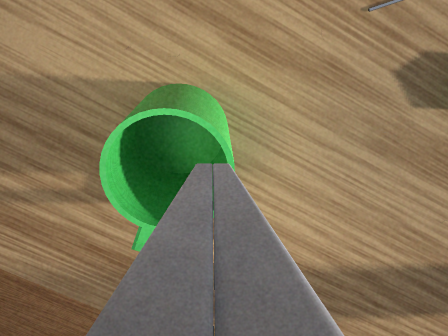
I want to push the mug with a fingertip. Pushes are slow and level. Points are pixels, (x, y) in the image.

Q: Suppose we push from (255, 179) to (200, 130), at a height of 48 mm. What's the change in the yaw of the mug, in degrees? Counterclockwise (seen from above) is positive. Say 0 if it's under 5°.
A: 38
